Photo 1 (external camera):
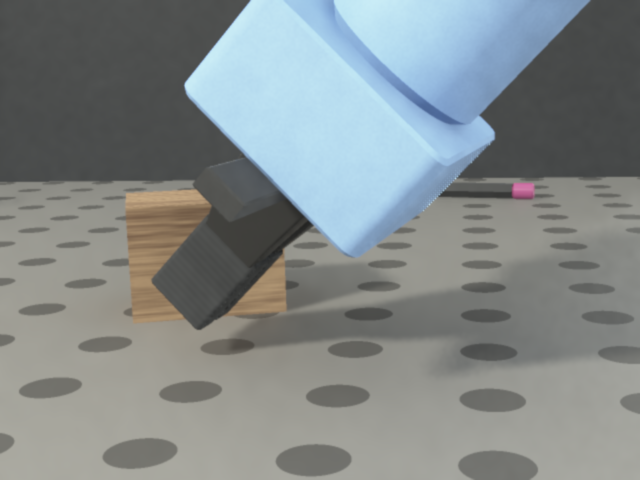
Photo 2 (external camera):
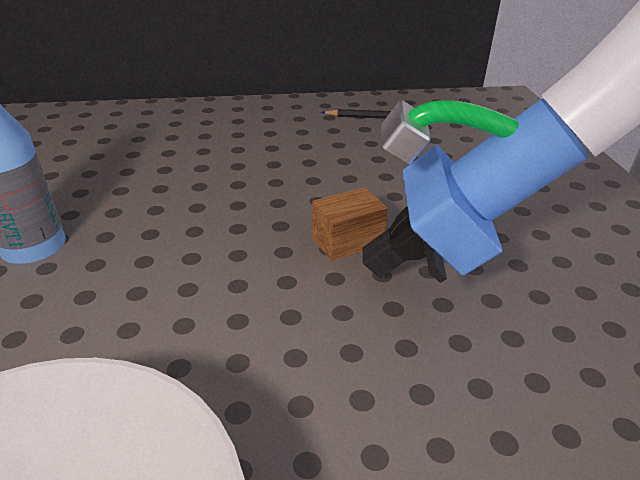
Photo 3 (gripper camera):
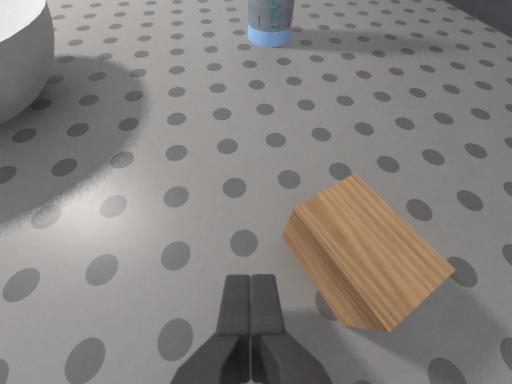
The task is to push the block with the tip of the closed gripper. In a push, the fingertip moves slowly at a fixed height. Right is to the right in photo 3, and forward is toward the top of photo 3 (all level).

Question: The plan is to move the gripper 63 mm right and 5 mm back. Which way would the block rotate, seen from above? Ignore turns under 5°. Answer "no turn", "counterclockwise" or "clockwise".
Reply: counterclockwise

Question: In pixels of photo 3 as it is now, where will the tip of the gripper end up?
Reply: (393, 307)

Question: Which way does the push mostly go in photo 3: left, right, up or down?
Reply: right
